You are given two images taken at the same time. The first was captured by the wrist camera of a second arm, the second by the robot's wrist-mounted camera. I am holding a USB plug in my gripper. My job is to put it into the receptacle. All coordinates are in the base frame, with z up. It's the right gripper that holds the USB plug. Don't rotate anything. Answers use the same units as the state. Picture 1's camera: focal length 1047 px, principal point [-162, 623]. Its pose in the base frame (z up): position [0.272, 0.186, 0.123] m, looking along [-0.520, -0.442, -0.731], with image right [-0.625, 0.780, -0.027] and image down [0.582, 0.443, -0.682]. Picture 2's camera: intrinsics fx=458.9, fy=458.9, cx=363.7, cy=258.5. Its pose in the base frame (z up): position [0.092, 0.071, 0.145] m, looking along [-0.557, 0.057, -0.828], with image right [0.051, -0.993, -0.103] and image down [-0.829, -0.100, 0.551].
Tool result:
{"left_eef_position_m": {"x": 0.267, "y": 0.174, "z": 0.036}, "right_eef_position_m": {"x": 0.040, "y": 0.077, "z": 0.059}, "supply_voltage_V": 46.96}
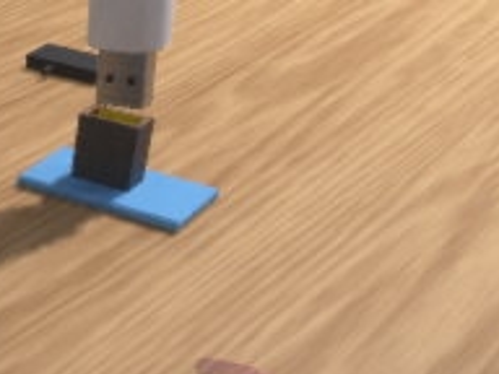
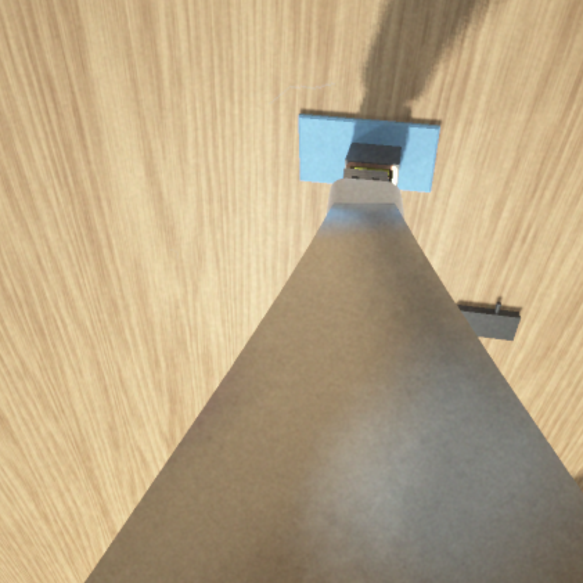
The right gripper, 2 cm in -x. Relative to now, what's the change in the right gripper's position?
{"x": -0.020, "y": 0.000, "z": 0.000}
